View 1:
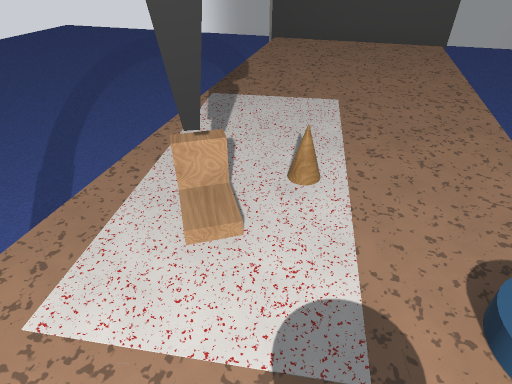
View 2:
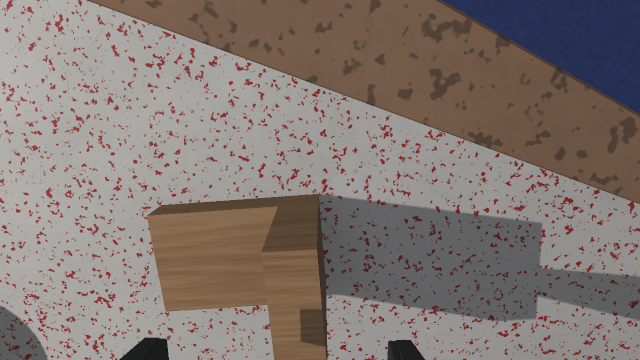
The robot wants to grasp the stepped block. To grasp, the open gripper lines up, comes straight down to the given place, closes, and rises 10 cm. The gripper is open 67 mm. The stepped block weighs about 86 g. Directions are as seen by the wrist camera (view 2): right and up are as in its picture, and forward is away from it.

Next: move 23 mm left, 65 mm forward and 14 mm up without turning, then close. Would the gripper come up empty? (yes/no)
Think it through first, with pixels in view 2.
Open fingertips: (175, 264) and (315, 265)
Their height above the table: 32 mm
Way in: a finger hits the stepped block at (319, 297).
Answer: yes
